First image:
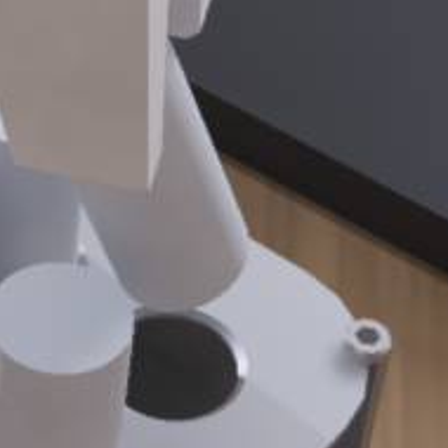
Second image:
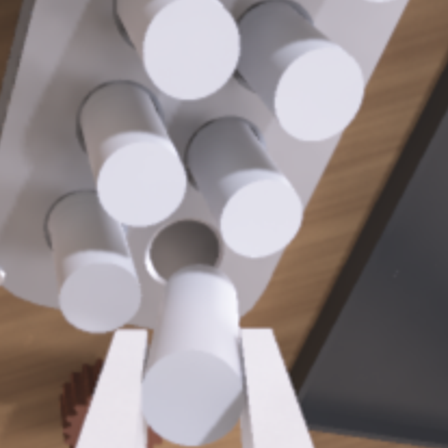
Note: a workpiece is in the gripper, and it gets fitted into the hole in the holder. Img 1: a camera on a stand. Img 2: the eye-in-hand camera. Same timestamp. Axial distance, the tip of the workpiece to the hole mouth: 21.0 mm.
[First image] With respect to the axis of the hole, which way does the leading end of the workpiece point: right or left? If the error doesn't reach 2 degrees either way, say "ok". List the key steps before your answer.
Leading end at (183,257)
10 mm back along its center line: (163,212)
If it were straight, that would be at (191,201)
The difference has a component of 25.9 px left
At about 8.35 px/mm, that's 25.9 / 8.35 = 3.1 mm
Its rear end leans asin(3.1 / 10) = 18° that way, so its leading end points right
Answer: Right

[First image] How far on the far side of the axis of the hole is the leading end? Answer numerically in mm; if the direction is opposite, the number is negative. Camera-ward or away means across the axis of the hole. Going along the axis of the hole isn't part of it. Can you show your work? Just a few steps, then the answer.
The first image: leading end at (183,257), hole at (170,362)
The second image: leading end at (199,299), hole at (185,254)
Let g be the gap along the axis, d the offset away from the first image's camera, and s the offset to the right in the first image
s ≈ 0.0 mm
In the first image it looks 12.9 mm out along the axis: 0.65 g + 0.76 d = 12.9
In the second image it looks -0.9 mm across the axis (right is positive): 0.98 d - 0.17 s = -0.9
Solving: g = 20.9 mm, d = -0.9 mm
Answer: -0.9

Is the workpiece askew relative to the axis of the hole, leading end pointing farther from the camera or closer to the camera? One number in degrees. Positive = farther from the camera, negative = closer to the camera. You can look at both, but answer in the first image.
11
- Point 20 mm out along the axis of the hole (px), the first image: (183,257)
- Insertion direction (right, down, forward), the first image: [-0.06, 0.70, 0.71]
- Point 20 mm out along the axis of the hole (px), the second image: (202,296)
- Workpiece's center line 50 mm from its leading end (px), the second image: (193,382)
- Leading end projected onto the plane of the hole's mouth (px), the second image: (181,254)
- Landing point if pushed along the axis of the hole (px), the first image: (169,367)
